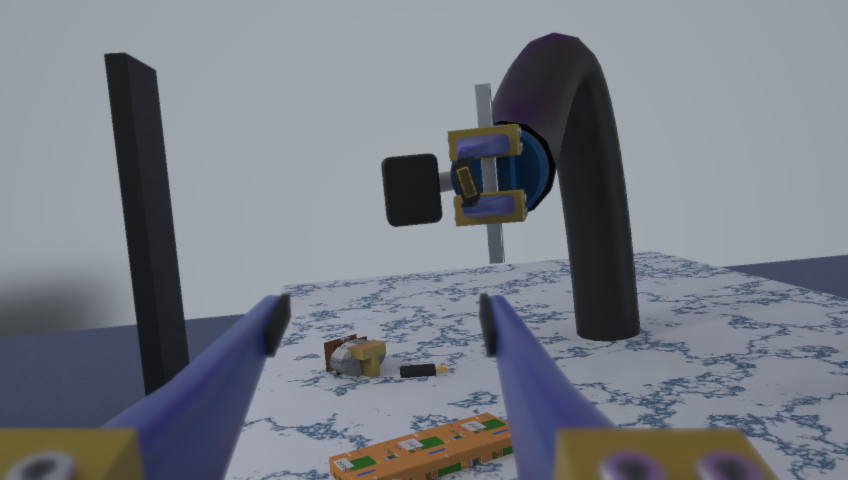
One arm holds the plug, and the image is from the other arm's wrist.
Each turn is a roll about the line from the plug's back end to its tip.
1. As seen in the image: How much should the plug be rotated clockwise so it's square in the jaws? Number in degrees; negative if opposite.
14
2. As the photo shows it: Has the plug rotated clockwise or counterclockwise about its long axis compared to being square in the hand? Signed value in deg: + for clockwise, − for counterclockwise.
-14
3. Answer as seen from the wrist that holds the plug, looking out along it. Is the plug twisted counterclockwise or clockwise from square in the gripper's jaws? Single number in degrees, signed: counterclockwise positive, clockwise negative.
-14
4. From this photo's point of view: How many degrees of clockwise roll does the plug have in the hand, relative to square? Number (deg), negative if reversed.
-14
